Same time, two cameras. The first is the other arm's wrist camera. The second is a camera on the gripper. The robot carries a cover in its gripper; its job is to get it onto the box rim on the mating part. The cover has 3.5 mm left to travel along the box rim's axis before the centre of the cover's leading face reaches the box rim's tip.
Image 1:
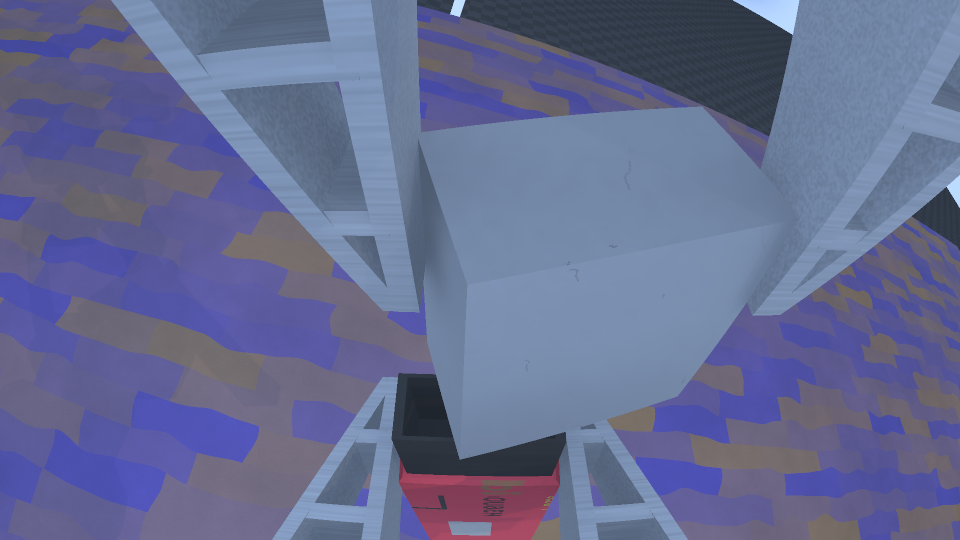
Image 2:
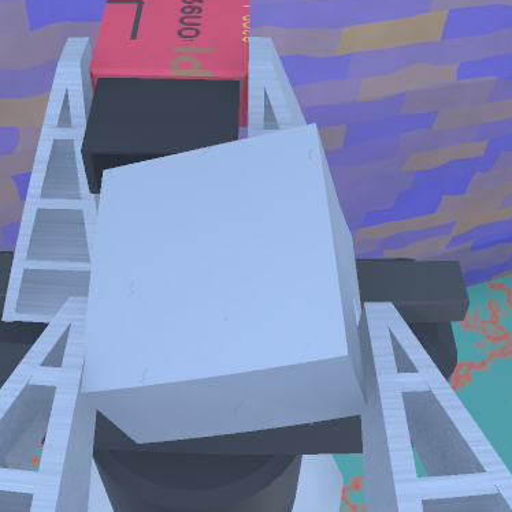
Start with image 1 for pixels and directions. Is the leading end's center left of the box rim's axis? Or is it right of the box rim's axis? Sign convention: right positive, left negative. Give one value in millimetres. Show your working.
Leading end at [553, 372], box rim at [479, 407]
Gap along the axis ≈ 3.5 mm
Pushed straight on, it lands at [549, 386]
Its miss has a component of 67.2 px right
Scale that way ≈ 8.9 px/mm
Offset = 67.2 / 8.9 = 7.6 mm
So: 7.6
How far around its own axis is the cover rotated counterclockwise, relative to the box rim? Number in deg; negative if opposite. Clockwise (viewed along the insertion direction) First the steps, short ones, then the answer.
Across its leading end, its midline runs from [442, 399] to [650, 346]
Matched to the box rim, that would run from [439, 368] to [659, 373]
So it's rolled about 17° counterclockwise
So: 17
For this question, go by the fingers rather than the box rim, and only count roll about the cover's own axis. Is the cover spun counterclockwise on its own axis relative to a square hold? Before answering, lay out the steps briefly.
Across its leading end, its midline runs from [442, 399] to [650, 346]
Square in the fingers, that would run from [439, 368] to [660, 373]
So it's rolled about 17° counterclockwise
So: yes
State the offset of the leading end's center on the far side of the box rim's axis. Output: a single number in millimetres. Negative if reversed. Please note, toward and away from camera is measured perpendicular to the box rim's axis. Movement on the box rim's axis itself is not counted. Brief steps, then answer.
Image 1: leading end at [553, 372], box rim at [479, 407]
Image 2: leading end at [224, 184], box rim at [160, 175]
Let g be the gap along the axis, d the offset away from image 1's camera, and s the offset to the right in image 1
s ≈ 7.6 mm
In image 1 it looks 3.6 mm out along the axis: 0.4 g + 0.9 d - 0.15 s = 3.6
In image 2 it looks 0.2 mm out along the axis: 0.77 g - 0.64 d - 0.01 s = 0.2
Solving: g = 3.5 mm, d = 3.7 mm
So: 3.7
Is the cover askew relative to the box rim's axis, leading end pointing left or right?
left
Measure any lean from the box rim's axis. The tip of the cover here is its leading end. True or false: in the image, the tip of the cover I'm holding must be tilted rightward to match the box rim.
True
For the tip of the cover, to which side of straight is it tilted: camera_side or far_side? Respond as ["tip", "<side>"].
["tip", "camera_side"]
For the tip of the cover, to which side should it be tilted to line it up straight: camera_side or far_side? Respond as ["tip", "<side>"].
["tip", "far_side"]
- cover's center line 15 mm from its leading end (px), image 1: [581, 288]
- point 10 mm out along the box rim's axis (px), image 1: [479, 365]
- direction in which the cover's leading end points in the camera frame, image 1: [-0.05, 0.64, 0.77]
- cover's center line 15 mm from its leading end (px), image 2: [226, 293]
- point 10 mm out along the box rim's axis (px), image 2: [152, 241]
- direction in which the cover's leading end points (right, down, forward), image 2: [-0.03, -0.72, 0.70]
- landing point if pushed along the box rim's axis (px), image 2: [225, 162]
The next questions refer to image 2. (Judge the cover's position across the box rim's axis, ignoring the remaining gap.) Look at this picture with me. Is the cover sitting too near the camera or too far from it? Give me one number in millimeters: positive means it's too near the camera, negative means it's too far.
+3.3 mm
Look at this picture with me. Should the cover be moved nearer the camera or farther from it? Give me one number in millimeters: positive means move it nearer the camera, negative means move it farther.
-3.3 mm
